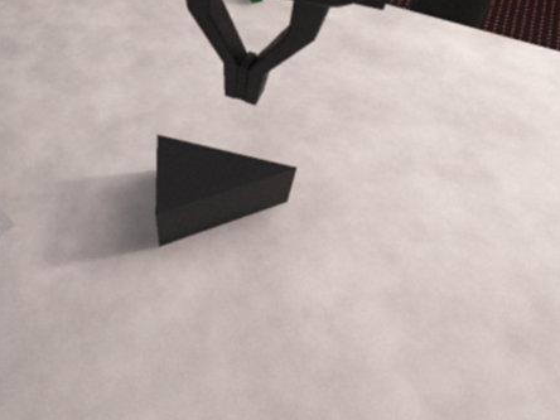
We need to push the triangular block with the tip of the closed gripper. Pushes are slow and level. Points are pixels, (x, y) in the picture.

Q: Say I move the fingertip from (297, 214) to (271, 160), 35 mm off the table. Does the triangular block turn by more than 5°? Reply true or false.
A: true
